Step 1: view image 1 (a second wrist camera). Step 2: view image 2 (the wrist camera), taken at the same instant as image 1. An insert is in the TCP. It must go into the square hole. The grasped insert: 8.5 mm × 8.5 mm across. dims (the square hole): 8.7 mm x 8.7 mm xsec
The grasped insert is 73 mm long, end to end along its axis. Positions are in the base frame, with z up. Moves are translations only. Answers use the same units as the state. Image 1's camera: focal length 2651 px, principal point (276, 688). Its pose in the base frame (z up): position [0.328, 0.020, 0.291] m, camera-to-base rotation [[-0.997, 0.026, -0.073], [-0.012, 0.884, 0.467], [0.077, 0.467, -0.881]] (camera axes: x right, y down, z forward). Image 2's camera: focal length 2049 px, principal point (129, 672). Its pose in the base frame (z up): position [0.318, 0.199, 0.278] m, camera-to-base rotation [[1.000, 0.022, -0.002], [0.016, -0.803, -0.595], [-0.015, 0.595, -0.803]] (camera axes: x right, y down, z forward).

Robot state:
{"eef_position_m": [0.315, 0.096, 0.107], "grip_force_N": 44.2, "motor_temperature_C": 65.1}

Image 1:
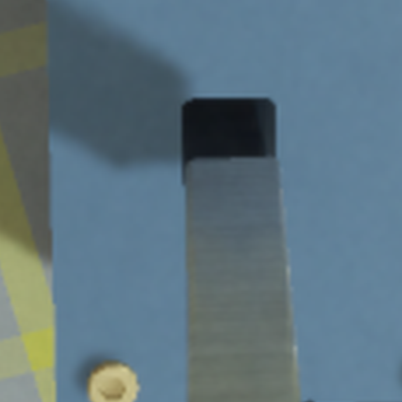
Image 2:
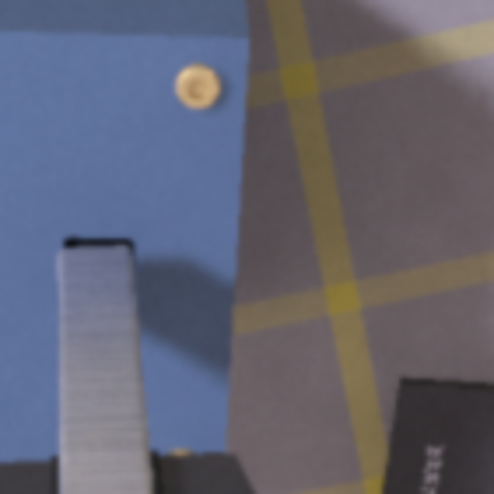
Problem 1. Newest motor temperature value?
65.1 C

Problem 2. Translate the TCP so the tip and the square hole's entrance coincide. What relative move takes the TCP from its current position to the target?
[0.000, -0.003, -0.008]

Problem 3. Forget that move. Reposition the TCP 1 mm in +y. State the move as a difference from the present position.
[0.000, 0.001, 0.000]
